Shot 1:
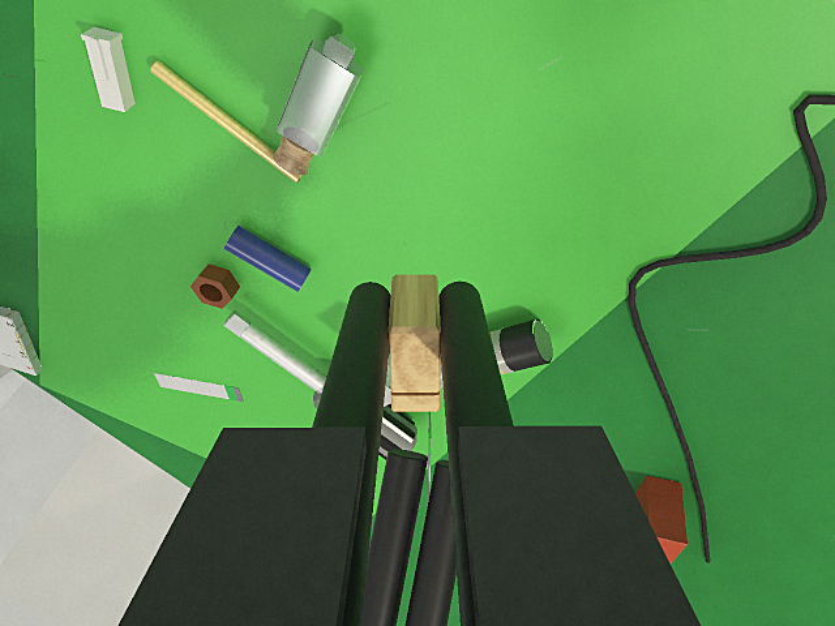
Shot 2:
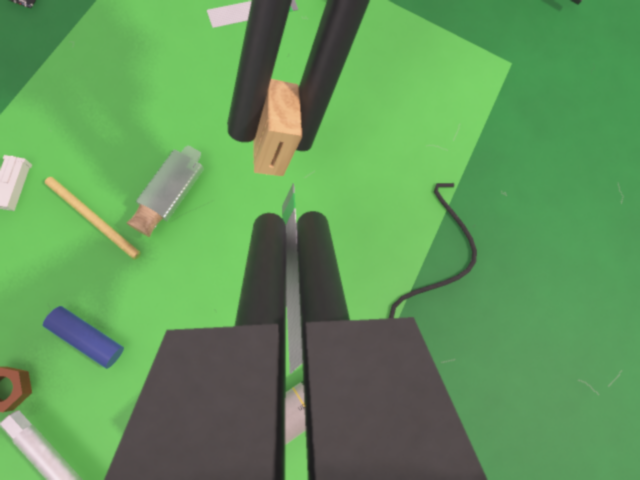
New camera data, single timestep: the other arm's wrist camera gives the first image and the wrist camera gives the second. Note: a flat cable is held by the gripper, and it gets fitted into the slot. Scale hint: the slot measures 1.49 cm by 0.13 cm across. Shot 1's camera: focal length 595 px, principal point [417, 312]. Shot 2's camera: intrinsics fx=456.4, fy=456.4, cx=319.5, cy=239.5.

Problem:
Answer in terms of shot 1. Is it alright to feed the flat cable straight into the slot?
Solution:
No. Tilt the flat cable's tail end 4 degrees away from the camera, pivoting on its tip. Move the flat cable 3.7 mm left and 0.7 mm toward the camera. Then push it straight in.

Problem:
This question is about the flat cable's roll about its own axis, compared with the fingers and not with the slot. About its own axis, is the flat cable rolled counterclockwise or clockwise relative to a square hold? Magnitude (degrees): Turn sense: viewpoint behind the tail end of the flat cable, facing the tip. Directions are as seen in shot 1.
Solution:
clockwise, 18 degrees
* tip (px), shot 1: [429, 420]
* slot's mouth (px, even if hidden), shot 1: [415, 377]
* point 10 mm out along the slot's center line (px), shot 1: [416, 406]
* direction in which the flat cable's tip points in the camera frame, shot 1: [0.00, -0.87, -0.49]
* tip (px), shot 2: [287, 195]
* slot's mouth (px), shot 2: [276, 155]
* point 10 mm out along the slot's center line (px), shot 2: [277, 178]
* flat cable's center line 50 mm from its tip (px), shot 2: [295, 335]
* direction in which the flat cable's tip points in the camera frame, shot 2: [-0.08, -0.87, 0.49]
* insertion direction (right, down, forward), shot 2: [-0.07, -0.90, 0.43]
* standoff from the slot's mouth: 15.8 mm
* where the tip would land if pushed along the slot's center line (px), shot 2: [286, 157]
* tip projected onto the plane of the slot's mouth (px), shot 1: [430, 375]
